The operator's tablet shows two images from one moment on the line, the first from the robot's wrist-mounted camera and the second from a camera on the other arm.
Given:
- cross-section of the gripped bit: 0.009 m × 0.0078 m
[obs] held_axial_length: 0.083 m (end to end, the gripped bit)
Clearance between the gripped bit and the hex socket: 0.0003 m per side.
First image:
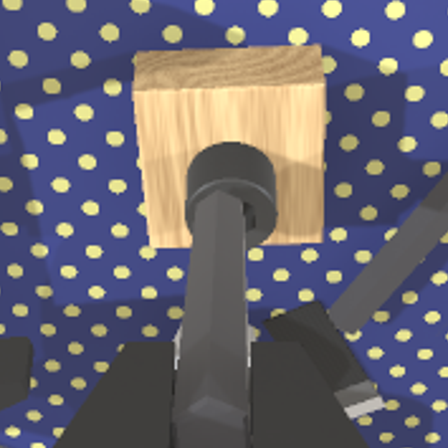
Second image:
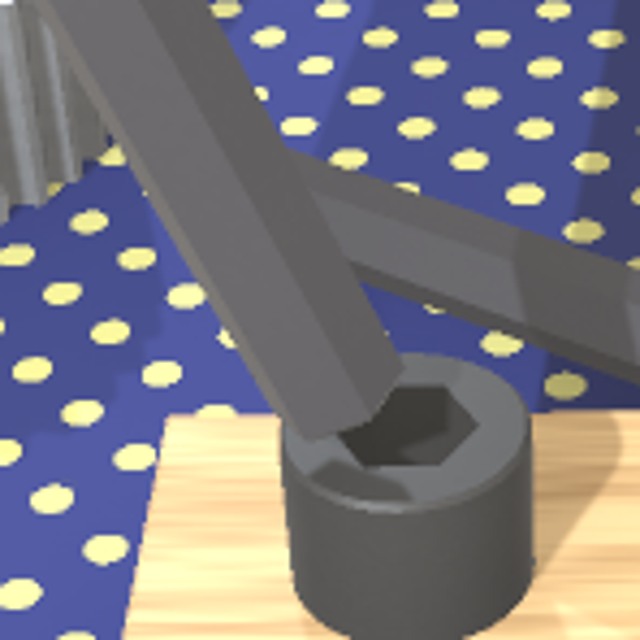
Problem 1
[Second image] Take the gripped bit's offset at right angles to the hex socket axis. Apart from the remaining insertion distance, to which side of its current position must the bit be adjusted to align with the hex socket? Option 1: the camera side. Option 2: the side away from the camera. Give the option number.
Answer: 2

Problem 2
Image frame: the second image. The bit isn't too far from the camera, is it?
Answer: No, it isn't.

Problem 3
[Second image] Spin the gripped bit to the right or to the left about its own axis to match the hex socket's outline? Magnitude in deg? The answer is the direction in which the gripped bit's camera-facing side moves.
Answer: left, 3 deg

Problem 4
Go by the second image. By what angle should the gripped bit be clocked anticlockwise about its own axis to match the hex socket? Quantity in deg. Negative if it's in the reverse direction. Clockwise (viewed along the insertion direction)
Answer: -3

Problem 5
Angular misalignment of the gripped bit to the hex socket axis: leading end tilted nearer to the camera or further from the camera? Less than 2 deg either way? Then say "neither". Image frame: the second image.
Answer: nearer

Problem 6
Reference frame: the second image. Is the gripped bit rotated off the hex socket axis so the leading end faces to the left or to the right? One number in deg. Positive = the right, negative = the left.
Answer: 21

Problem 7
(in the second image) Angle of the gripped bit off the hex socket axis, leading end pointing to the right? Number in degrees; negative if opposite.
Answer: 21
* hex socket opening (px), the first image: (231, 217)
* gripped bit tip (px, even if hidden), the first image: (220, 214)
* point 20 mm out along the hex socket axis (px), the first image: (231, 293)
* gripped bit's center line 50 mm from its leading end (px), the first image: (216, 320)
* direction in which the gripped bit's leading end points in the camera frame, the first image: [0.00, -0.32, 0.95]
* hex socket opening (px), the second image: (404, 425)
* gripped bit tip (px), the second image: (343, 399)
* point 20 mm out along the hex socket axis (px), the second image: (387, 154)
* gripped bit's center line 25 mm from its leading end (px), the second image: (159, 71)
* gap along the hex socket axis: 3 mm
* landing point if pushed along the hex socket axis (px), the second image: (347, 442)
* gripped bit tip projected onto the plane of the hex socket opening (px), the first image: (220, 202)

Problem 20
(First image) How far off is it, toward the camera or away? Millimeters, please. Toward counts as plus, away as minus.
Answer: +3 mm

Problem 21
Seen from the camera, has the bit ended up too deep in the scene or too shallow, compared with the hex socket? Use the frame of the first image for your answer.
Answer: Too shallow
